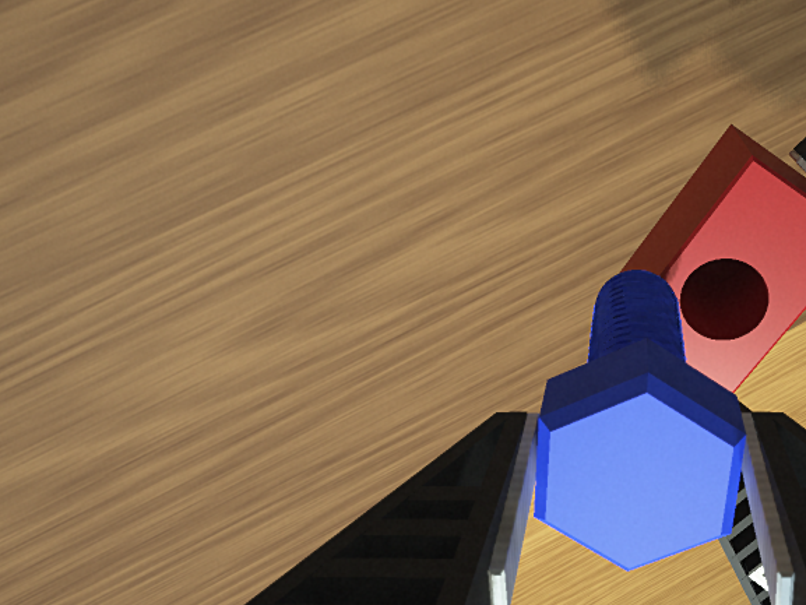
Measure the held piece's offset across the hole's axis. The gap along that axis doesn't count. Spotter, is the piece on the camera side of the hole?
Yes

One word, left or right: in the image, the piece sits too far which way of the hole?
left
